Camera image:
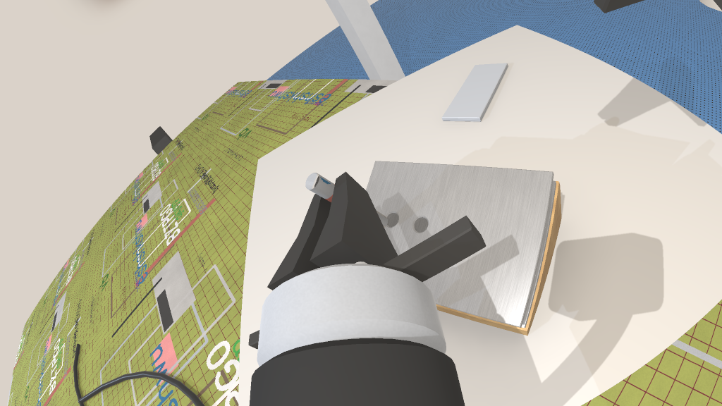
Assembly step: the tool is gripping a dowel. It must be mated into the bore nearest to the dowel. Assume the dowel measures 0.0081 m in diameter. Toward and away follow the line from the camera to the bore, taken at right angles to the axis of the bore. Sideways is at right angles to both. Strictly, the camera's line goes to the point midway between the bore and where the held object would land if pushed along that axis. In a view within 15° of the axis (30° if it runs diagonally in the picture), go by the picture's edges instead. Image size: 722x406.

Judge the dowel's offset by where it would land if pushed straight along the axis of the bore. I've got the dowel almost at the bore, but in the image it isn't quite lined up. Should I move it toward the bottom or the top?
top
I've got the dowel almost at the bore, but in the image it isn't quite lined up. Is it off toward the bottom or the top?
bottom
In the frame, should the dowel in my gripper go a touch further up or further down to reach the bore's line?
up
